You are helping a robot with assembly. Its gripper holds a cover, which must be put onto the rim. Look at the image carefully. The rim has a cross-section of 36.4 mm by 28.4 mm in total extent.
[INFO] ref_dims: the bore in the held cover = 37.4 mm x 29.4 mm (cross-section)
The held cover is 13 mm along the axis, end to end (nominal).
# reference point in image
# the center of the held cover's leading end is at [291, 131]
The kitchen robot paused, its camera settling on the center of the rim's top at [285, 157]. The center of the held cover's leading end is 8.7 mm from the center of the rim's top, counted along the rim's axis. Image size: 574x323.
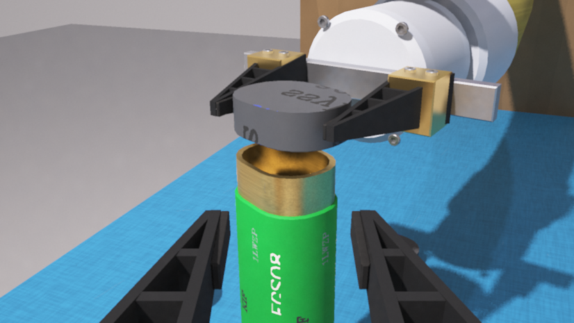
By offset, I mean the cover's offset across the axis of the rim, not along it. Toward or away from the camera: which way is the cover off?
Away from the camera

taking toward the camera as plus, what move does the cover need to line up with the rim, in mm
+2.2 mm

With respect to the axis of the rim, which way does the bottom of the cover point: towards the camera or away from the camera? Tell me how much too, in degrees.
0°

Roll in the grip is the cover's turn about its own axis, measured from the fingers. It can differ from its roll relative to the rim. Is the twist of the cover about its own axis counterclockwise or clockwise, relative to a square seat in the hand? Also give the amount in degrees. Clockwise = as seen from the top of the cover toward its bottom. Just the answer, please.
clockwise, 12°

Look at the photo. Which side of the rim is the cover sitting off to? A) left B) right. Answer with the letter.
B

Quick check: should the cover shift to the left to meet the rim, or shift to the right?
It should shift to the left.

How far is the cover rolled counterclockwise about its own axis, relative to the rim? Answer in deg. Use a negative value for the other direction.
7

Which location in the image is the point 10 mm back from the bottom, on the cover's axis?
[291, 103]

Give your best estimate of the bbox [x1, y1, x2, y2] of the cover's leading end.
[234, 114, 349, 152]

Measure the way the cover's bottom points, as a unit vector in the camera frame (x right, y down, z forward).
[0.01, 0.93, 0.37]

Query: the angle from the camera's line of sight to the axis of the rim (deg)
68°

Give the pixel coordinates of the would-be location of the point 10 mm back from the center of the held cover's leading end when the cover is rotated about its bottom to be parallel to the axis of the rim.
[291, 103]

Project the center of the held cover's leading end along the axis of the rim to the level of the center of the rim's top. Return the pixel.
[291, 155]
